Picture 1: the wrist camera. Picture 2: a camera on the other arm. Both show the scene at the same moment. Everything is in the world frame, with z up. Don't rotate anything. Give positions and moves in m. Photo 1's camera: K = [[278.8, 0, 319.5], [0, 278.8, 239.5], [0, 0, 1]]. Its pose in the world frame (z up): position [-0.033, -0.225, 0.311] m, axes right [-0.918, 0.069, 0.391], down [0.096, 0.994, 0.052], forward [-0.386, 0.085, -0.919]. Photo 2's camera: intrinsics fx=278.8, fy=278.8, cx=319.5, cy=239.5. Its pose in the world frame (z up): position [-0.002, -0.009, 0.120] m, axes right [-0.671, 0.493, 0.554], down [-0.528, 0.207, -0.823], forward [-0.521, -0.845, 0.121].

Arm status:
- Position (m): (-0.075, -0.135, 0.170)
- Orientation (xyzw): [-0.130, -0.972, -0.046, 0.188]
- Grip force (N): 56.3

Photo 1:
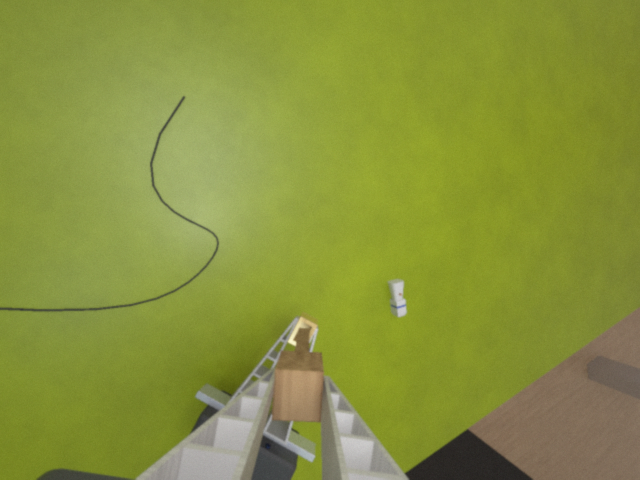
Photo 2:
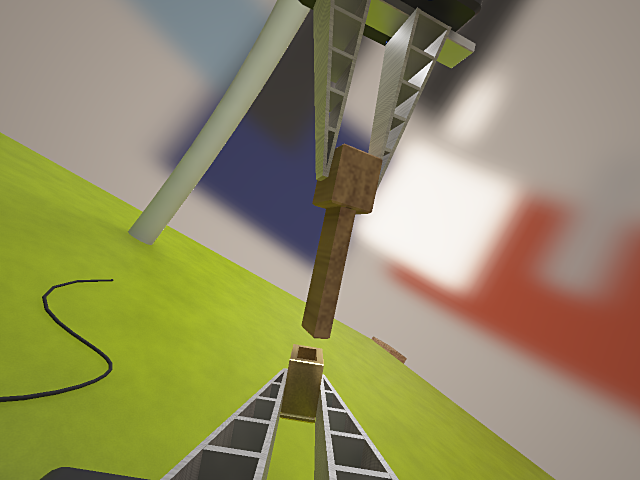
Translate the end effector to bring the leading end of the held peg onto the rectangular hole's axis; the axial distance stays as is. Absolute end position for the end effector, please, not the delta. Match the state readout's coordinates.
(-0.074, -0.136, 0.169)
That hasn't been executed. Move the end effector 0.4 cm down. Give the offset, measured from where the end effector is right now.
(0.000, 0.000, -0.004)
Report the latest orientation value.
[-0.130, -0.972, -0.046, 0.188]
